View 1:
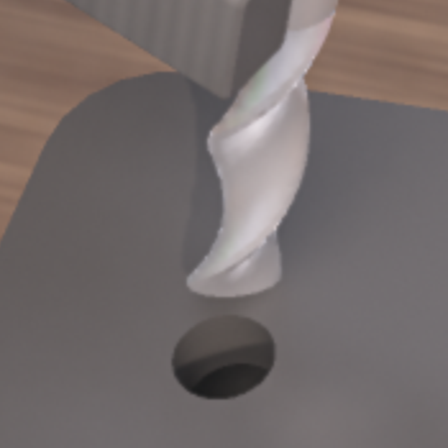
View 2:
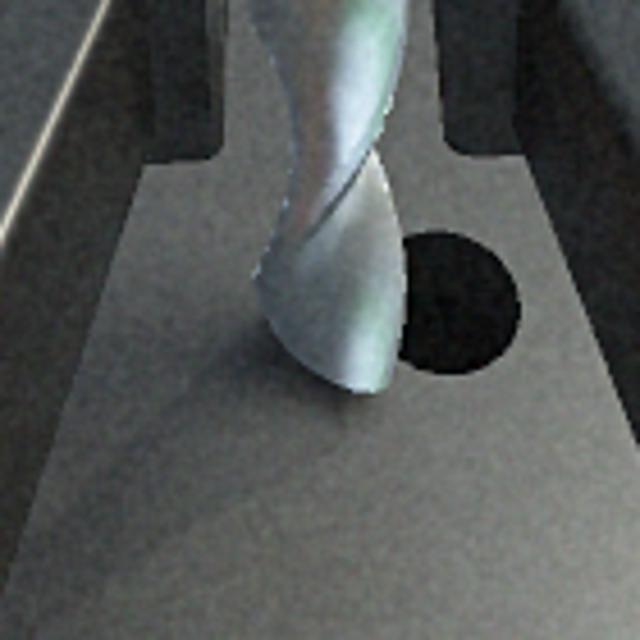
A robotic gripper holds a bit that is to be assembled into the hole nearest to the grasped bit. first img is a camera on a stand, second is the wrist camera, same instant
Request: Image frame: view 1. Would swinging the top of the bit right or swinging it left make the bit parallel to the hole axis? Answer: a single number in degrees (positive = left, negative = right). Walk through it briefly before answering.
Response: Leading end at [234, 278]
30 mm back along its center line: [268, 83]
If it were straight, that would be at [183, 73]
The difference has a component of 79.5 px right
At about 11.37 px/mm, that's 79.5 / 11.37 = 7.0 mm
Its top leans asin(7.0 / 30) = 13° that way, so its leading end points left
Final answer: 13

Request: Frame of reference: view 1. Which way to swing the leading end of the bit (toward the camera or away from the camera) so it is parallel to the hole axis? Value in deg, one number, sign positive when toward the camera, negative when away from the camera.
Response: 5

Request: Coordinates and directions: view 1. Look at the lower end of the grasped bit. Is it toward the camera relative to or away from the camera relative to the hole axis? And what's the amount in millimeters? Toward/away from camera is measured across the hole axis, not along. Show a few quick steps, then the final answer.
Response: View 1: leading end at [234, 278], hole at [223, 357]
View 2: leading end at [329, 346], hole at [443, 301]
Let g be the gap along the axis, d the offset away from view 1's camera, and s the offset to the right in view 1
s ≈ 2.7 mm
In view 1 it looks 7.0 mm out along the axis: 0.61 g + 0.79 d - 0.01 s = 7.0
In view 2 it looks -4.5 mm out along the axis: 0.49 g - 0.78 d + 0.38 s = -4.5
Solving: g = 1.3 mm, d = 7.9 mm
Final answer: Away, 7.9 mm

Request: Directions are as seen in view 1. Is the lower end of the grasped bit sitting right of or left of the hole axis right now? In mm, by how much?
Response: Right, 2.7 mm
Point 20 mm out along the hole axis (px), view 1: [190, 225]
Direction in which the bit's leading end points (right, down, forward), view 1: [-0.20, 0.63, 0.75]
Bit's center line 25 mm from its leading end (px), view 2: [326, 38]
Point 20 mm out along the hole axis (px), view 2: [492, 128]
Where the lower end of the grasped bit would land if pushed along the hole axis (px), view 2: [327, 356]
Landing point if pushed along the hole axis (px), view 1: [236, 286]
